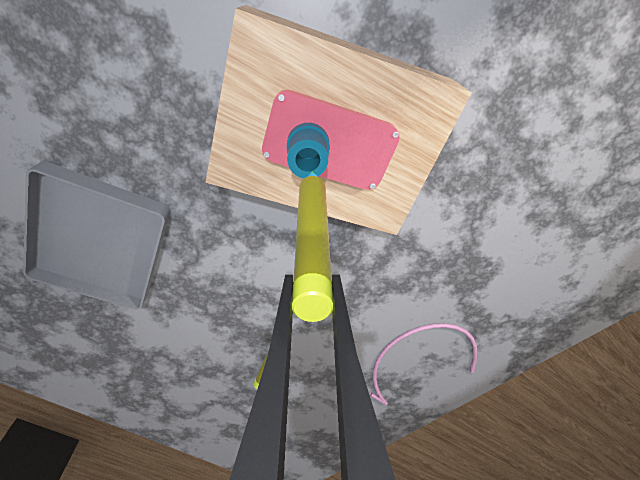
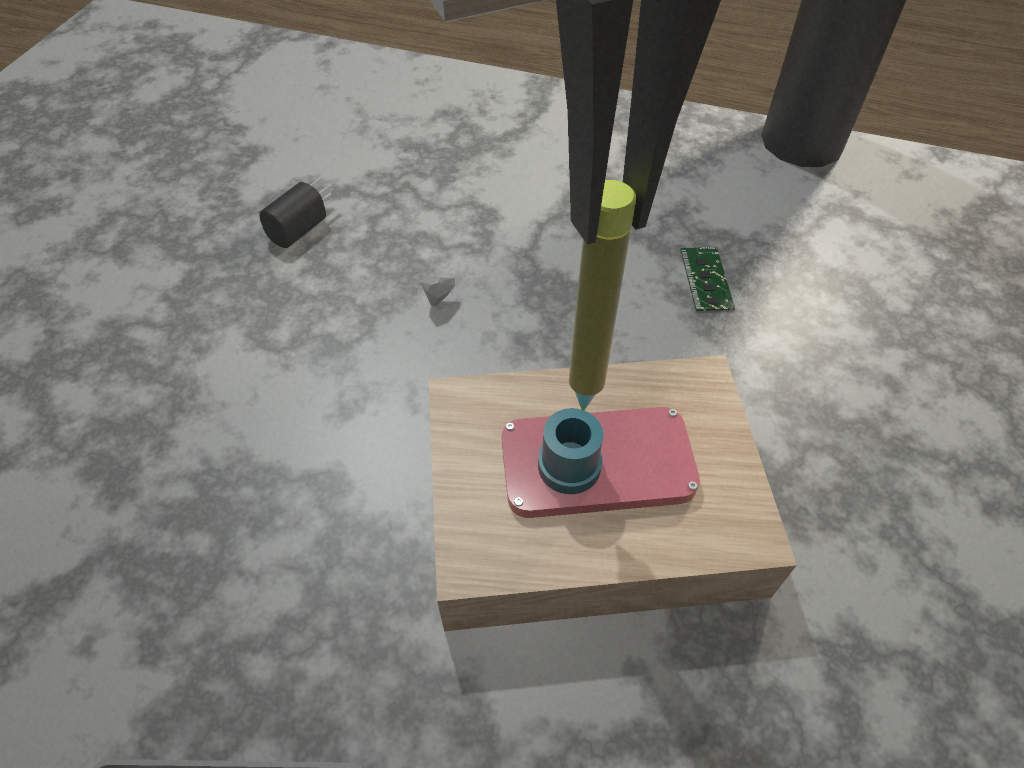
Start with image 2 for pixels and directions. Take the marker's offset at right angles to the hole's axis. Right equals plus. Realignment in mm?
-3.4 mm

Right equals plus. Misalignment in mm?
3.4 mm

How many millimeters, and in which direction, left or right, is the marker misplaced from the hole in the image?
3.4 mm, right

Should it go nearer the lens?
Yes

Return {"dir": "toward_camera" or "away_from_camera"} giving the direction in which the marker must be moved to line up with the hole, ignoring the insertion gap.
{"dir": "toward_camera"}
